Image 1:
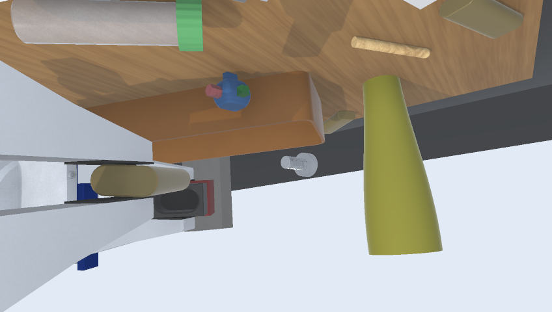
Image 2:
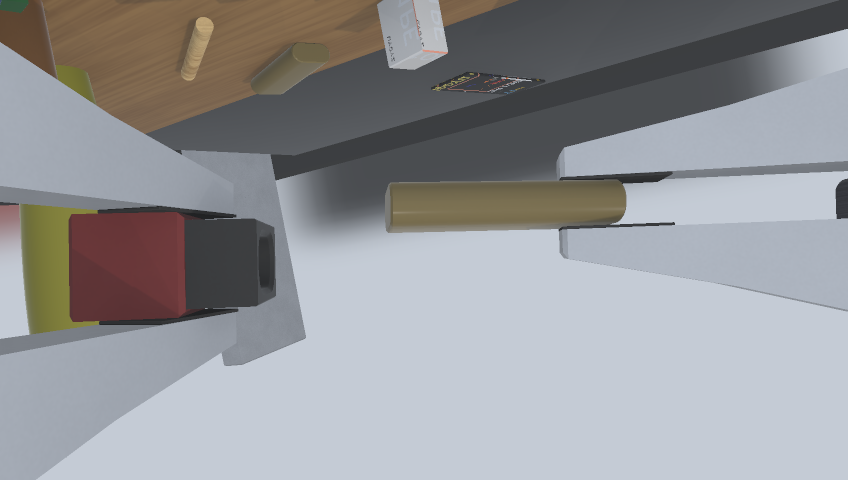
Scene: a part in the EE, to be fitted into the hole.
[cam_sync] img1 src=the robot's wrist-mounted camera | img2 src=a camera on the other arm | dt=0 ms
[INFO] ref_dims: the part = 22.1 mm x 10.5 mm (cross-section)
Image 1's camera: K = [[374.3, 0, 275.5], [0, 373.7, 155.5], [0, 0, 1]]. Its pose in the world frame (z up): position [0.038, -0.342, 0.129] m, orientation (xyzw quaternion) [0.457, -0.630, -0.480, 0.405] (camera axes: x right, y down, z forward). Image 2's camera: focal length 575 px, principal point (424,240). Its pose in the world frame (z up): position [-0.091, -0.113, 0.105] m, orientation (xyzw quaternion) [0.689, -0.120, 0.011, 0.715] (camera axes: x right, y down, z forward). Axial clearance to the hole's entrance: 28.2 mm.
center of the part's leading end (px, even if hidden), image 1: (167,179)
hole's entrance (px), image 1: (176,200)
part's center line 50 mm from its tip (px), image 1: (130,180)
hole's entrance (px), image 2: (267,262)
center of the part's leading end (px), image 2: (387,208)
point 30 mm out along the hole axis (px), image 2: (397,258)
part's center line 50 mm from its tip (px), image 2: (584,205)
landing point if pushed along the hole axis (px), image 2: (267,211)
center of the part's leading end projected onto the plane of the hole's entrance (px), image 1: (180,178)

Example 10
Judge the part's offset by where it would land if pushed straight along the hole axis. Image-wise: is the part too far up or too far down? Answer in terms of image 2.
Too far up

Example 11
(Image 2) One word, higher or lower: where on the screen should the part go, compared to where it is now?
lower

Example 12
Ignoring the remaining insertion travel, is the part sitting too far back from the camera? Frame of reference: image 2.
Yes.

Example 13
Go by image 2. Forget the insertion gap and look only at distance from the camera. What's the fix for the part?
Move it toward the camera.

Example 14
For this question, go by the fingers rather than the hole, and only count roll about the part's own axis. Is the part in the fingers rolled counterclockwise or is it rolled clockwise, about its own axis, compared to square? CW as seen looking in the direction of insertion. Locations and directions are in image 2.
clockwise

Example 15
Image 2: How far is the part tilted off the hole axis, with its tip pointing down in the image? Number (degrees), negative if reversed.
-0.1

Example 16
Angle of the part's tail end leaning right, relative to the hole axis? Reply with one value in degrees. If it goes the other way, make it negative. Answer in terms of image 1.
0.0

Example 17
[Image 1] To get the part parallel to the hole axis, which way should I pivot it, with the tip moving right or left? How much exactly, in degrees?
0.0°
